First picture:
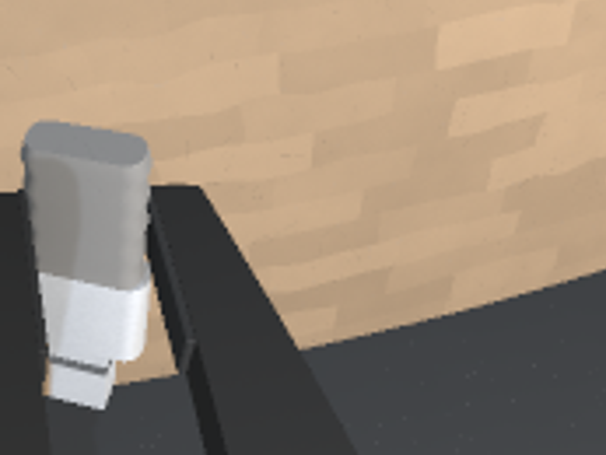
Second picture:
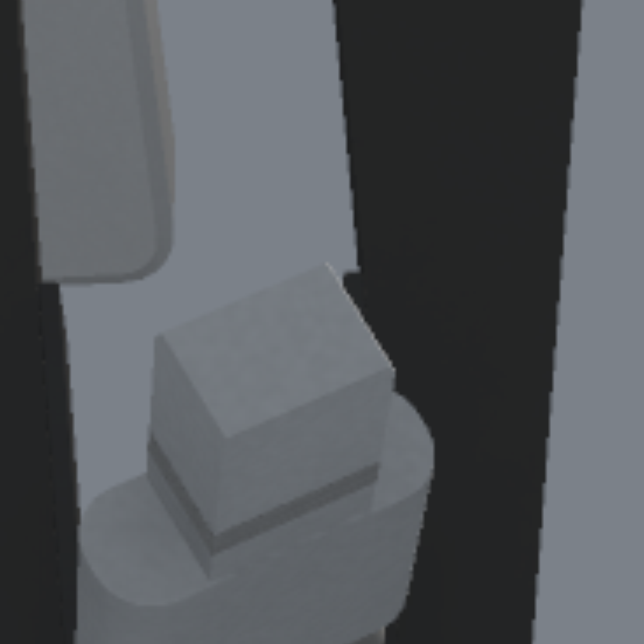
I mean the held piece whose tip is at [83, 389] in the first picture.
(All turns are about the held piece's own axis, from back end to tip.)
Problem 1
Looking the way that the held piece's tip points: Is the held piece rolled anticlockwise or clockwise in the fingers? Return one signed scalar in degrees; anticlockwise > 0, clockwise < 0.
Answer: -25

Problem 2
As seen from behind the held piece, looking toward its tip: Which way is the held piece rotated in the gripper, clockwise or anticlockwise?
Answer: clockwise

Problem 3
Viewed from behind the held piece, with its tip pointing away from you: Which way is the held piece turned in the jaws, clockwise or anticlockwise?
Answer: clockwise

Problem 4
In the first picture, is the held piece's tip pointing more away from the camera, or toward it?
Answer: away
